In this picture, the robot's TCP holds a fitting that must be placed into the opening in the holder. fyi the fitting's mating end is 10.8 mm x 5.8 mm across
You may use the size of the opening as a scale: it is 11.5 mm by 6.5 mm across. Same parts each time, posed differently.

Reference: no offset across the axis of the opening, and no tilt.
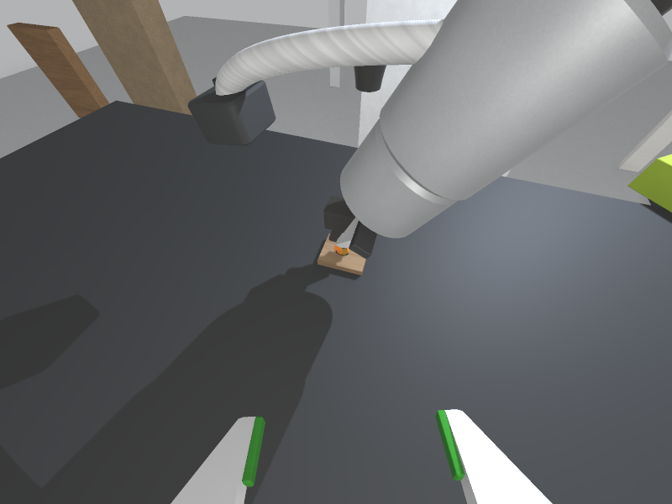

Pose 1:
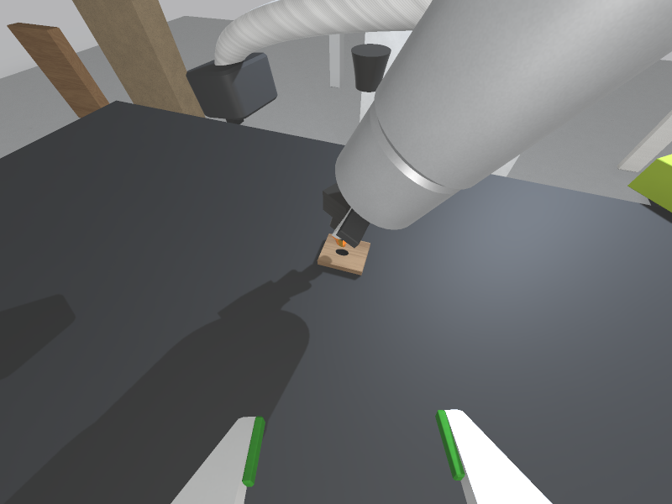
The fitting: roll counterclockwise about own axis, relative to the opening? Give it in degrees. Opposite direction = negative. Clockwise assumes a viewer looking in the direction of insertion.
-29.9
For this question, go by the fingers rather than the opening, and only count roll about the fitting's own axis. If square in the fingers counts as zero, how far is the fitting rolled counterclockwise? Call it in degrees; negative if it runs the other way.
-22.6
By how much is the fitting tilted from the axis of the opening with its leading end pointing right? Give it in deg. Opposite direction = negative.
-1.8
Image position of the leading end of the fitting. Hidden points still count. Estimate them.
(340, 243)
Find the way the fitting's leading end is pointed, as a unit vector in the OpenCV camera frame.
[-0.02, 0.60, 0.80]

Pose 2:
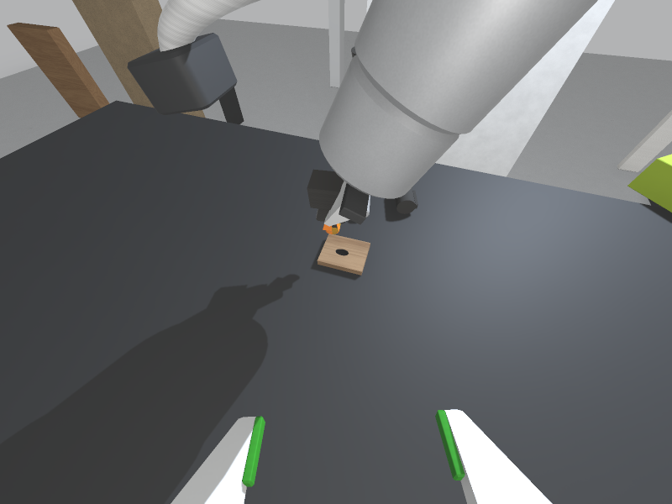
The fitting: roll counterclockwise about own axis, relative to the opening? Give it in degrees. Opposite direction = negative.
+6.9
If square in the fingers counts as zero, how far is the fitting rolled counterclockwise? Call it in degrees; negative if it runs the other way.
0.0
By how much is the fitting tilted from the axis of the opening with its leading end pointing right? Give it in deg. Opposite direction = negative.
+1.4
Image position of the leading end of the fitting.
(332, 231)
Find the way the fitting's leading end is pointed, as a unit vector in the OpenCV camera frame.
[0.03, 0.53, 0.85]

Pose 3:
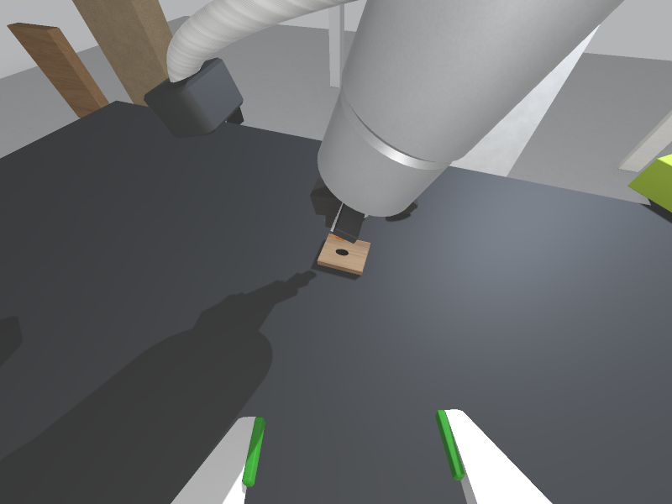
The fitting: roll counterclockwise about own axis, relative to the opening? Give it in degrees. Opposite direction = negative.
+0.7
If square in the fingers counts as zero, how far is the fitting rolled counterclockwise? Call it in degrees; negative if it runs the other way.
0.0
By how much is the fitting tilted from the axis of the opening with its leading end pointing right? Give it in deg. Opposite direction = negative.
+8.4
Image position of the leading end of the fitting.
(342, 237)
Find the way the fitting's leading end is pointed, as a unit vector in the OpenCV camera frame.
[0.16, 0.55, 0.82]

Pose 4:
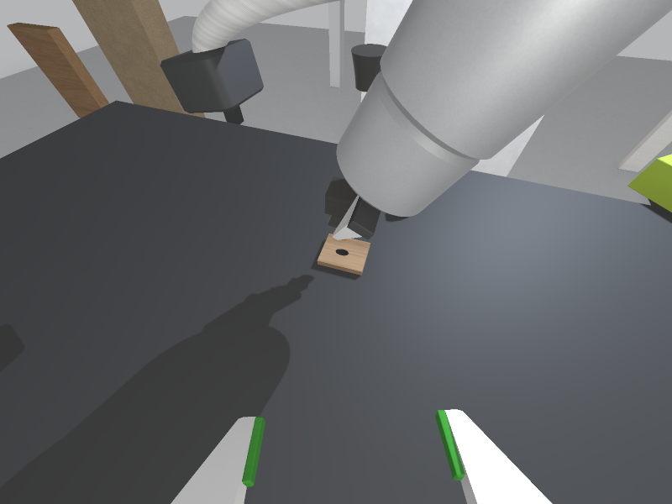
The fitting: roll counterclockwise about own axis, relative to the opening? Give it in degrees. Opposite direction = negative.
0.0
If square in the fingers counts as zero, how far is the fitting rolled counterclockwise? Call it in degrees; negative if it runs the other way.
+0.5
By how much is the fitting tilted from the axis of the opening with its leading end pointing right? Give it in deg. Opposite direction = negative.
-3.3
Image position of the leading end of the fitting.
(341, 237)
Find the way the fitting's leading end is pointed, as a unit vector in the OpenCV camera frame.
[-0.05, 0.50, 0.86]

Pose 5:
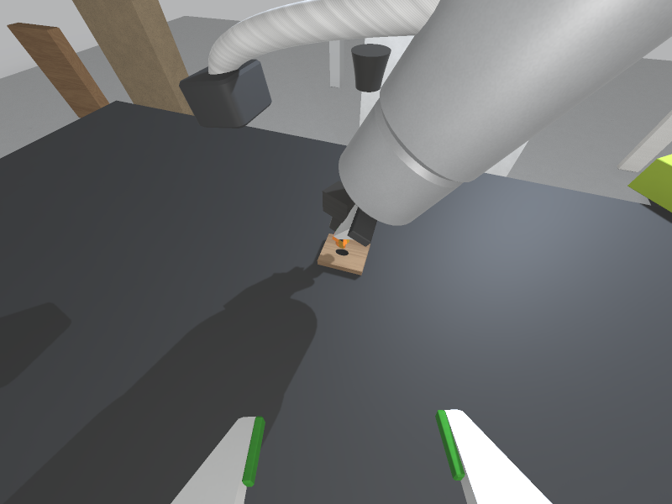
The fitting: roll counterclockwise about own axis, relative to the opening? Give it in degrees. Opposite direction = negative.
-25.3
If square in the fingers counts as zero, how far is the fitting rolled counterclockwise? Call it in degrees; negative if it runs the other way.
-25.4
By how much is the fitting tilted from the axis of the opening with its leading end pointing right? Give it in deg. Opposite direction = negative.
-1.4
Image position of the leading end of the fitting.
(340, 245)
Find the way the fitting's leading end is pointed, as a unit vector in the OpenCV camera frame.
[-0.02, 0.66, 0.75]
